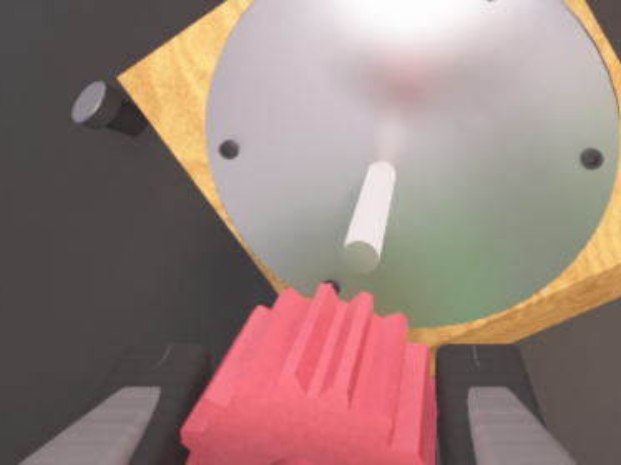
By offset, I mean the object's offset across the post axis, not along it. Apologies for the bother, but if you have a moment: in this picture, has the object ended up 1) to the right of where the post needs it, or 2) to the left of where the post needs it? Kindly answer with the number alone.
1
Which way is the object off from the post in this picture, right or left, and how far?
Right, 0.6 mm
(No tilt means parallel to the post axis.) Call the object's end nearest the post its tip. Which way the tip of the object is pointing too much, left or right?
It points too much to the right.
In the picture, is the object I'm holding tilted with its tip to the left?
No
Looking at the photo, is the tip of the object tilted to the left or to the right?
To the right.
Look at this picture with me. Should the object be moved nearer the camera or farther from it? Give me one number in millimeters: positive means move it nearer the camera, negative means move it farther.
-4.3 mm
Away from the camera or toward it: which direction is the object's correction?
Away from the camera.
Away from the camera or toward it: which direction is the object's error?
Toward the camera.
